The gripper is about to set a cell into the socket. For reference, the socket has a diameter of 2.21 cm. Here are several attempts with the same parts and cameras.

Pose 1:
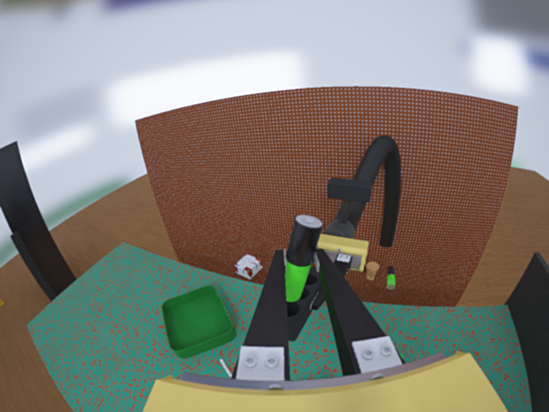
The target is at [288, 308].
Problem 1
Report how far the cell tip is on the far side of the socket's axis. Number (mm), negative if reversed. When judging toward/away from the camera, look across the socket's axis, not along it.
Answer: -6.5

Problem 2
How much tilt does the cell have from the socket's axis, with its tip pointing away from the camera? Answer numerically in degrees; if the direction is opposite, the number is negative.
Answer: 4

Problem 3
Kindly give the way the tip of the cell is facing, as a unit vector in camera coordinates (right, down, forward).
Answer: [-0.18, 0.92, 0.35]

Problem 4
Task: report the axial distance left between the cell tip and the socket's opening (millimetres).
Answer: 24.3 mm

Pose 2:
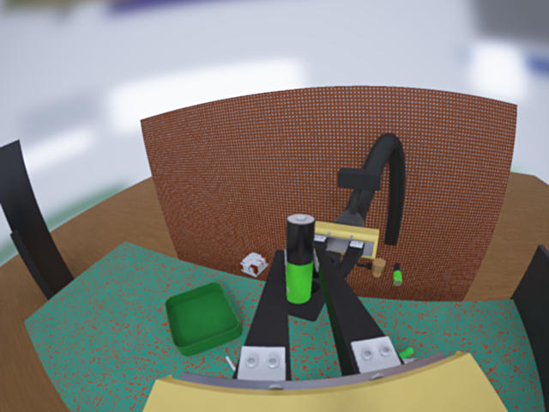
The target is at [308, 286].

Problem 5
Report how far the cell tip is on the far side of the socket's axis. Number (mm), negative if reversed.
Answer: -16.0

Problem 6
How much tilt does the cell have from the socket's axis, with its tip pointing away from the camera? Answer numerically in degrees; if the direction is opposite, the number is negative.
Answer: 2

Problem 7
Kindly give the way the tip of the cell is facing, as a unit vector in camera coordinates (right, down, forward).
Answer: [0.01, 0.96, 0.28]

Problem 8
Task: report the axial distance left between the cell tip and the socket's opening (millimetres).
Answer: 1.3 mm
